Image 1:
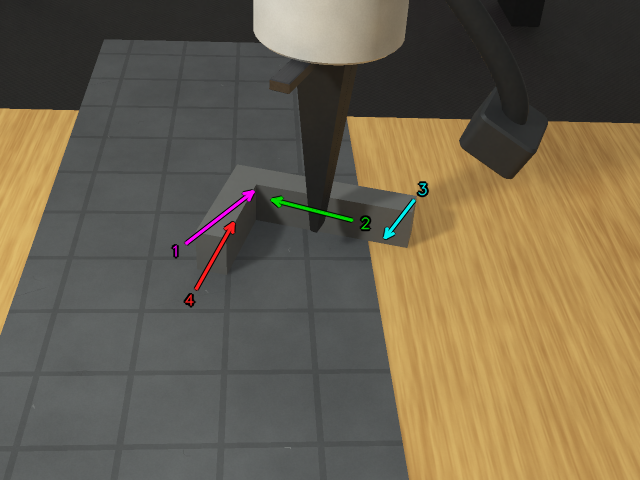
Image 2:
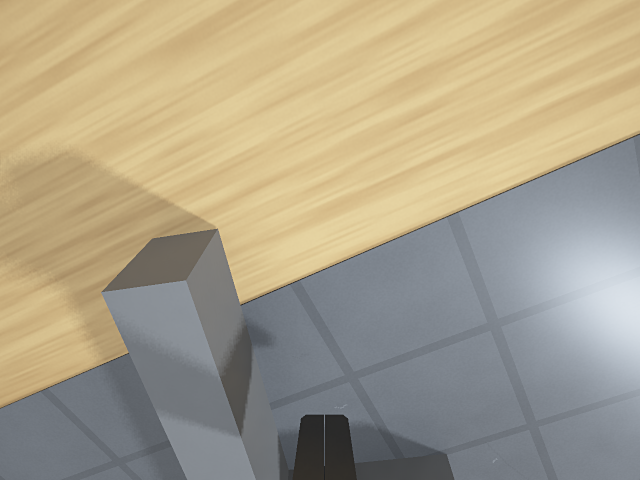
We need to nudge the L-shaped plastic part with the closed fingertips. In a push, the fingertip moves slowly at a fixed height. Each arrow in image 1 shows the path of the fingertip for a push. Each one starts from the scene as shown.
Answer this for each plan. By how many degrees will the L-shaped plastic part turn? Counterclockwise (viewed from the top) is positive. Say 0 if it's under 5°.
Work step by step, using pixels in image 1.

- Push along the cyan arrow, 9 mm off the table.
Center of mass: (290, 212)
Path: (413, 200) to (385, 237)
Looking along the push, its line passes 63 mm left of the center of mass.
Pushing on the left turns it clockwise.
Answer: -19

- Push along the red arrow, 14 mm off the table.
Center of mass: (290, 212)
Path: (196, 288) to (233, 223)
Looking along the push, its line passes 32 mm left of the center of mass.
Pushing on the left turns it clockwise.
Answer: -16
